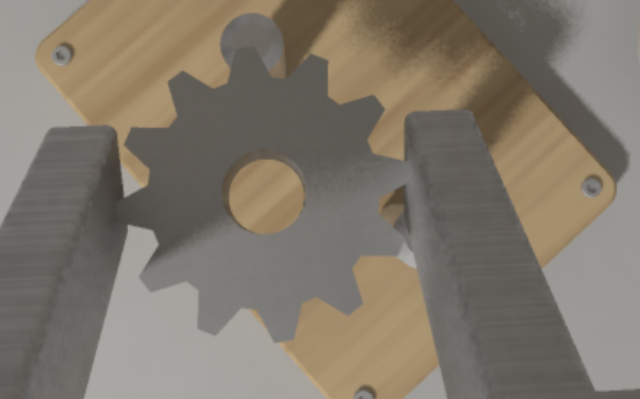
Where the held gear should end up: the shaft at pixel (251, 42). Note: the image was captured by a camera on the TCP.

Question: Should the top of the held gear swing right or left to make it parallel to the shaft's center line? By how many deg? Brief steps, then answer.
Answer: Leading end at x=266, y=196
10 mm back along its center line: x=265, y=194
If it were straight, that would be at x=264, y=196
The difference has a component of 1.0 px right
At about 7.0 px/mm, that's 1.0 / 7.0 = 0.1 mm
Its top leans asin(0.1 / 10) = 1° that way, so its leading end points left
=> Left, 1°
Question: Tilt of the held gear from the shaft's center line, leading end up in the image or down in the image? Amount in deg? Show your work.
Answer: Leading end at x=266, y=196
10 mm back along its center line: x=265, y=194
If it were straight, that would be at x=264, y=196
The difference has a component of 2.4 px up in the image
At about 7.03 px/mm, that's 2.4 / 7.03 = 0.3 mm
Its top leans asin(0.3 / 10) = 2° that way, so its leading end points down in the image
=> Down, 2°
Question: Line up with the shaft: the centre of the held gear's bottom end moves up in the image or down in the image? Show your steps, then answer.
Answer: Leading end at x=266, y=196, shaft at x=251, y=42
Gap along the axis ≈ 7.5 mm
Pushed straight on, it lands at x=268, y=196
Its miss has a component of 154.4 px down in the image
Scale that way ≈ 6.19 px/mm
Offset = 154.4 / 6.19 = 24.9 mm
=> Up
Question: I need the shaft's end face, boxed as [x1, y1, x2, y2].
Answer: [231, 23, 270, 61]
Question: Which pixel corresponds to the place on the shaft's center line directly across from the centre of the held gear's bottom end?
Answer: x=249, y=35
